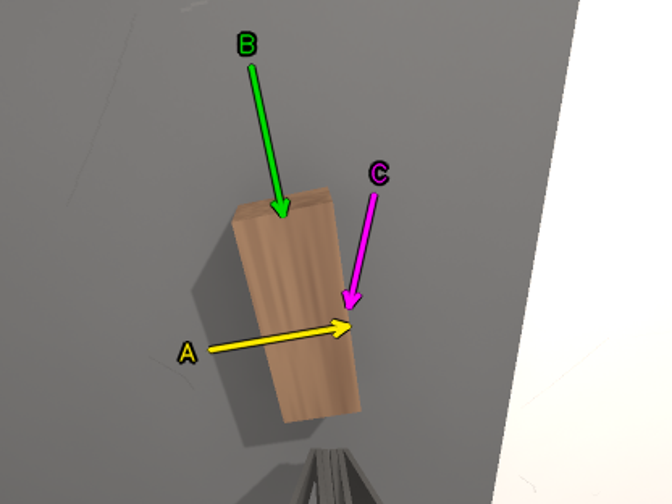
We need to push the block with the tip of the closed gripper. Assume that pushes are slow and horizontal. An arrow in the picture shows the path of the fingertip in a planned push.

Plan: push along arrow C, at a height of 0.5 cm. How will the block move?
It slides along with almost no turn.
